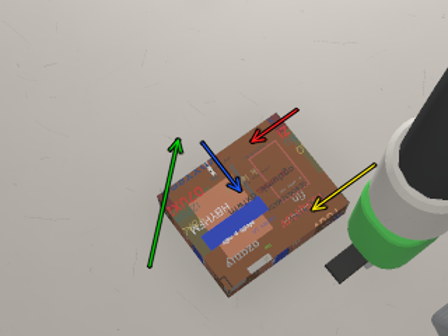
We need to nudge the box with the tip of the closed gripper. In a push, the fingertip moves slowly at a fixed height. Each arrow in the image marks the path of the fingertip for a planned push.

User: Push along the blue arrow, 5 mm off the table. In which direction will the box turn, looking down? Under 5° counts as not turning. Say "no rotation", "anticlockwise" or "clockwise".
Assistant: no rotation
